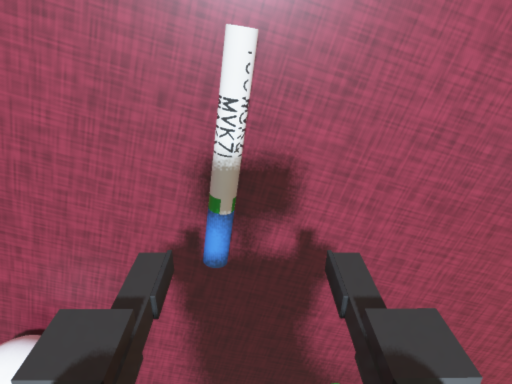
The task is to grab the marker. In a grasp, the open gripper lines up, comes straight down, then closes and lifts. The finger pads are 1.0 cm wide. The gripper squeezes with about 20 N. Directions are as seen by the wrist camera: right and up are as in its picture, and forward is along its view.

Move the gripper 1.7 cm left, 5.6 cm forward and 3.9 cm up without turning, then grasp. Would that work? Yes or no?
No

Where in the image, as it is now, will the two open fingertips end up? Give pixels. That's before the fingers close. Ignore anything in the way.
[168, 168] and [274, 168]

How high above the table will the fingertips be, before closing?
1.4 cm
